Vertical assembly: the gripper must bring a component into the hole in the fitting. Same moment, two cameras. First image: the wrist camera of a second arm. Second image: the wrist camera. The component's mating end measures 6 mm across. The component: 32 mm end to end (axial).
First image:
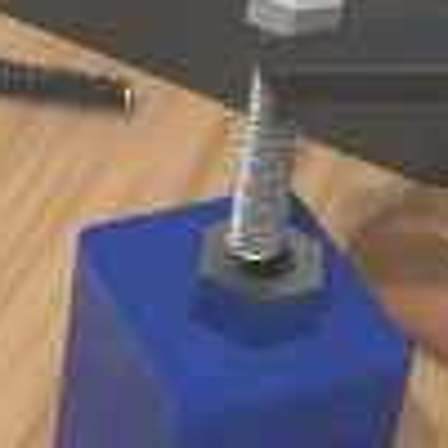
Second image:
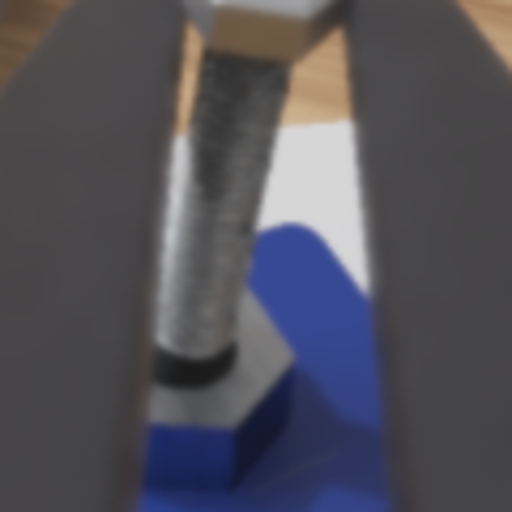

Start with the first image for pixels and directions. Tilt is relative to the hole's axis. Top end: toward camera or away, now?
away
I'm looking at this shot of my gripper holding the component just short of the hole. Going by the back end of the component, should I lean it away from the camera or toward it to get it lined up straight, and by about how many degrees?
Toward the camera, 7°
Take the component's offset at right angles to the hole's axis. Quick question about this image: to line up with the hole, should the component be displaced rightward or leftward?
It should be displaced rightward.
